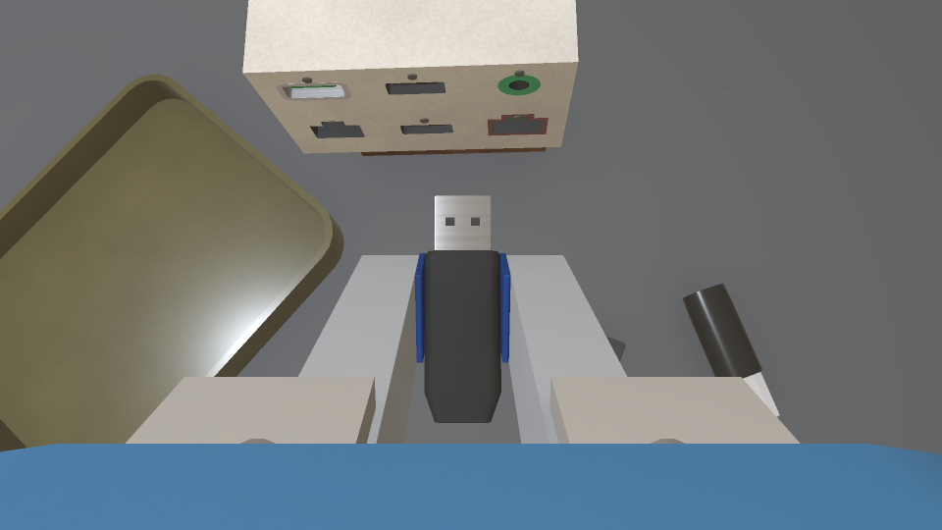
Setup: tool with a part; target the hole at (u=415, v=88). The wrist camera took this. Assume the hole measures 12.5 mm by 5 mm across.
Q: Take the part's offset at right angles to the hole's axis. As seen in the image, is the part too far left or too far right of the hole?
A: Too far right
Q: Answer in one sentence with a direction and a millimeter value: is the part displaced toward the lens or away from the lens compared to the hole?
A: It is displaced 6.1 mm away from the lens.
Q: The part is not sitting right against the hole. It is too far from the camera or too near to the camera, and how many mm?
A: Too far from the camera, by 6.1 mm.
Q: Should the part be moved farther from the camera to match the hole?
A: No
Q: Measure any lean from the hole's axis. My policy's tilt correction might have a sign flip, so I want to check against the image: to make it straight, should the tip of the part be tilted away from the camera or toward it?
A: The tip should be tilted away from the camera.
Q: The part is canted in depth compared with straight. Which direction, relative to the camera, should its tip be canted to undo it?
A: Away from the camera
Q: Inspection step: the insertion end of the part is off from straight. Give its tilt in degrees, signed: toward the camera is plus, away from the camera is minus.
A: 7°
